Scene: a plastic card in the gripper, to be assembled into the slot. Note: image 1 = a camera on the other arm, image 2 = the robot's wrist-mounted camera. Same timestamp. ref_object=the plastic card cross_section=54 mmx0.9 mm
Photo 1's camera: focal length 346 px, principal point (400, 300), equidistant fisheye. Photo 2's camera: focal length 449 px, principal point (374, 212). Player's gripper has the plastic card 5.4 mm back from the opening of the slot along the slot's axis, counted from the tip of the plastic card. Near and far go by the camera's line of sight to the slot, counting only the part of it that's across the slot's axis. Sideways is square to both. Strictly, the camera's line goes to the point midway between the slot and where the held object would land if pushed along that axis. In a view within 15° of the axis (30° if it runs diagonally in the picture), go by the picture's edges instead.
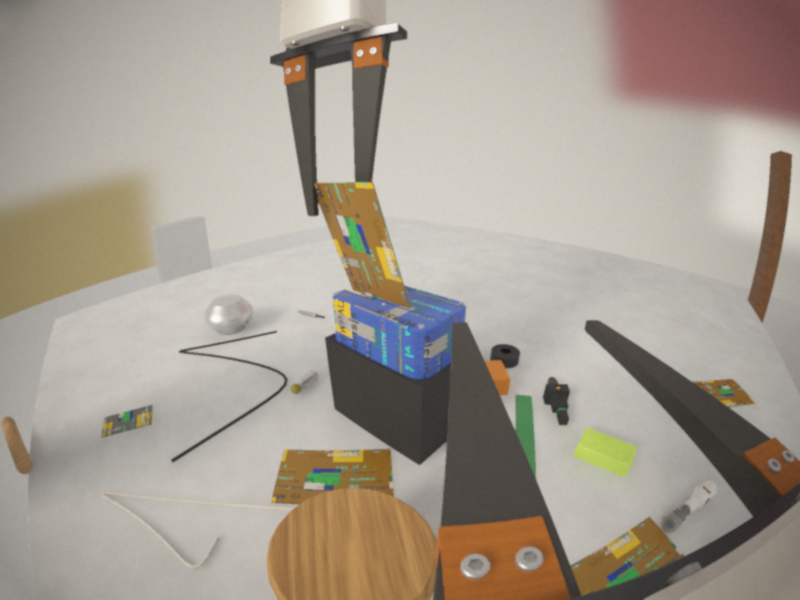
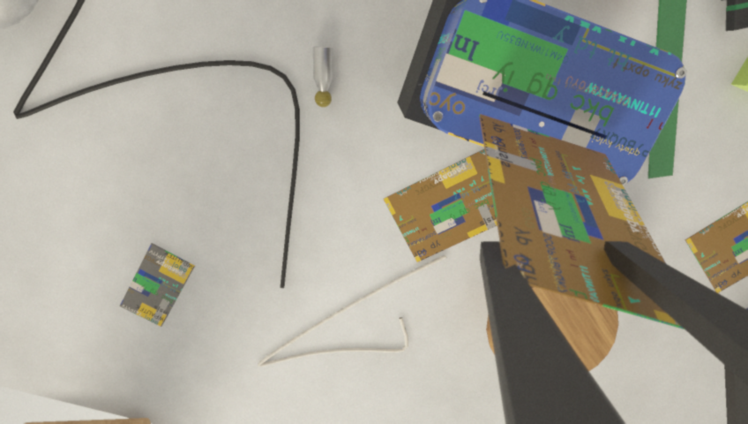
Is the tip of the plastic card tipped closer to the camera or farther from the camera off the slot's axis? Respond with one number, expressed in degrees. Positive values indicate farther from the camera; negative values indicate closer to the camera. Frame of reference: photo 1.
+15

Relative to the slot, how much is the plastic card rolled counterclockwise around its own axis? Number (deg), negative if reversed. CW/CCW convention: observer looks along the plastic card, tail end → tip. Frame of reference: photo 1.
+2

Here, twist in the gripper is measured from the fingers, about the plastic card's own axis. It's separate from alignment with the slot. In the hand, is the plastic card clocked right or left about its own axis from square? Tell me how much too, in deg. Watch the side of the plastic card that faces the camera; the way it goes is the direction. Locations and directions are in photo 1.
16° left

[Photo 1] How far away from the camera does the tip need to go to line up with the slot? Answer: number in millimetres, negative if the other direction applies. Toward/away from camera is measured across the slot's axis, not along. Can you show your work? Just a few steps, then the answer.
Photo 1: tip at (380, 298), slot at (387, 303)
Photo 2: tip at (543, 134), slot at (545, 115)
Let g be the gap along the axis, d the offset away from photo 1's camera, and s the offset to the right in photo 1
s ≈ -4.9 mm
In photo 1 it looks 3.0 mm out along the axis: 0.93 g + 0.38 d = 3.0
In photo 2 it looks 2.2 mm out along the axis: 0.37 g - 0.66 d + 0.66 s = 2.2
Solving: g = 5.4 mm, d = -5.2 mm
=> +5.2

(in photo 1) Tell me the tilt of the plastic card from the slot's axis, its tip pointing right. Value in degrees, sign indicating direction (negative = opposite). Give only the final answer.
+14
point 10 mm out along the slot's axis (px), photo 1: (386, 289)
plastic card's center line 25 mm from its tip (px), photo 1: (369, 269)
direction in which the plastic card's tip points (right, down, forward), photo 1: [0.24, 0.76, 0.60]
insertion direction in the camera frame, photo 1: [0.01, 0.93, 0.37]
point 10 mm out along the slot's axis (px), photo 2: (555, 118)
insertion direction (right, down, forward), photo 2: [0.00, -0.33, 0.94]
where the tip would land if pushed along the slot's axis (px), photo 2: (538, 132)
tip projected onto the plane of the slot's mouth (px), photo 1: (380, 306)

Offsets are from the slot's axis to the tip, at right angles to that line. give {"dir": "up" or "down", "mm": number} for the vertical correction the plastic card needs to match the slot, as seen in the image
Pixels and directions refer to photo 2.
{"dir": "up", "mm": 7.2}

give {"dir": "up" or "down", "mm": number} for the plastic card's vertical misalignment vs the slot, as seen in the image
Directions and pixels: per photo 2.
{"dir": "down", "mm": 7.2}
